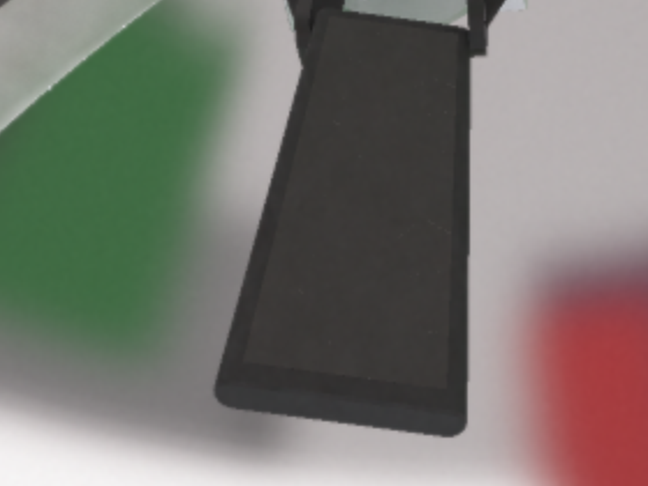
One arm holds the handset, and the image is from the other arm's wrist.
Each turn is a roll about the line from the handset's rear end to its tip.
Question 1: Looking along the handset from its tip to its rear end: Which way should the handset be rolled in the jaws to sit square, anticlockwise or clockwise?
anticlockwise

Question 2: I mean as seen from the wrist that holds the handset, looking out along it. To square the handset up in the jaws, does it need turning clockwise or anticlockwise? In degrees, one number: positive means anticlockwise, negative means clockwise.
-15

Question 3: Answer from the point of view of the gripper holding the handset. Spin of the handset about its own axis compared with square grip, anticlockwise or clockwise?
anticlockwise

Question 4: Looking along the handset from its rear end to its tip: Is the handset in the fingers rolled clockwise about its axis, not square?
no
